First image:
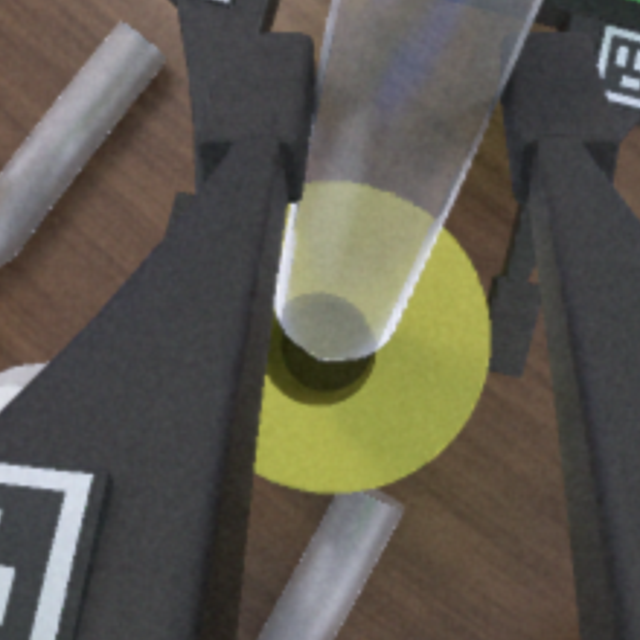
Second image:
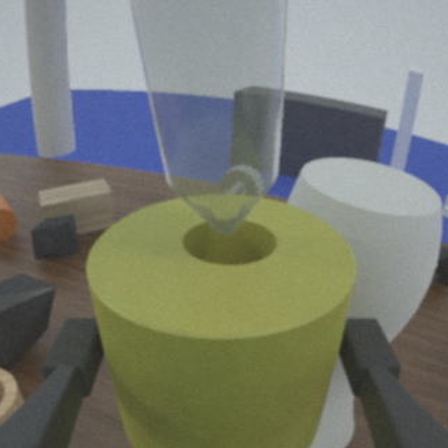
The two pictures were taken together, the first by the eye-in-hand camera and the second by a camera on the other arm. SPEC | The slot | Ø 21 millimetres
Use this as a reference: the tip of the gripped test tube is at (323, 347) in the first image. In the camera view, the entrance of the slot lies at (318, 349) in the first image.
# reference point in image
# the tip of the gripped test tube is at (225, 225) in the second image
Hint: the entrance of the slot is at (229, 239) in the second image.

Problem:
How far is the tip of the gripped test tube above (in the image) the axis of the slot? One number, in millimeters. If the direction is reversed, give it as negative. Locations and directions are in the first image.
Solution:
1
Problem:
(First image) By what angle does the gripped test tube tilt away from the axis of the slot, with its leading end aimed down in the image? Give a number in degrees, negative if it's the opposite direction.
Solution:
24
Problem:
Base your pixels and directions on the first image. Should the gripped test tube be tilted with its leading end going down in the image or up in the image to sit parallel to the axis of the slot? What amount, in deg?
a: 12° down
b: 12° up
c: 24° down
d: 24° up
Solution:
d
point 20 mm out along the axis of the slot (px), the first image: (313, 351)
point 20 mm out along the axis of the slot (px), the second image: (230, 153)
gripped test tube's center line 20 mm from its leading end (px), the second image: (221, 158)
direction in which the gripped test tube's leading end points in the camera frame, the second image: [0.05, 0.39, 0.92]
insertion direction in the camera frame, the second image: [0.00, 0.75, 0.66]
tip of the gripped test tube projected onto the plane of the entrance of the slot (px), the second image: (225, 241)
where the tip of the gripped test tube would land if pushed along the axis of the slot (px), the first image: (324, 346)
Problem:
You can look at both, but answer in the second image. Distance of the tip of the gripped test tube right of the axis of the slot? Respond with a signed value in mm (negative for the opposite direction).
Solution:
-1
